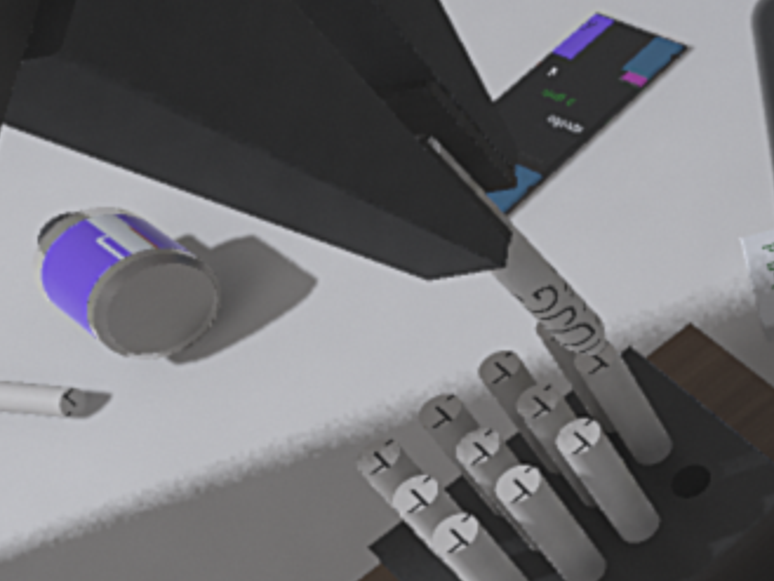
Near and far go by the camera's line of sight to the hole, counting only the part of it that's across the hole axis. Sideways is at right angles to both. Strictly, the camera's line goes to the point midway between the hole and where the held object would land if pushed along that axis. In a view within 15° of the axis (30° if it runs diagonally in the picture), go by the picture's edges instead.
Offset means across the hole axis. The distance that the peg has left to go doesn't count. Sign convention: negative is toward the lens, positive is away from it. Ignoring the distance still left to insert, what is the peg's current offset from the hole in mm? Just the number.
3.5

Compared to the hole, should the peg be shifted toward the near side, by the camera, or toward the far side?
Toward the near side, 3.5 mm.

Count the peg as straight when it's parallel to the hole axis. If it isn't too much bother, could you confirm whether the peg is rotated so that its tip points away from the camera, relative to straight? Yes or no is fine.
Yes

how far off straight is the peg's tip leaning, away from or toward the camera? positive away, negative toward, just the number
+7.0°

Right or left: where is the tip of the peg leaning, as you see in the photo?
right

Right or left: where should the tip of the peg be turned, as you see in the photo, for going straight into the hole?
left

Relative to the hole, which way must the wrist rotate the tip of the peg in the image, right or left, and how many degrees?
Left, 7.5 degrees

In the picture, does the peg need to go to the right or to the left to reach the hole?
It needs to go to the right.

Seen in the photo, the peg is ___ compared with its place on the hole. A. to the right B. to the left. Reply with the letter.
B
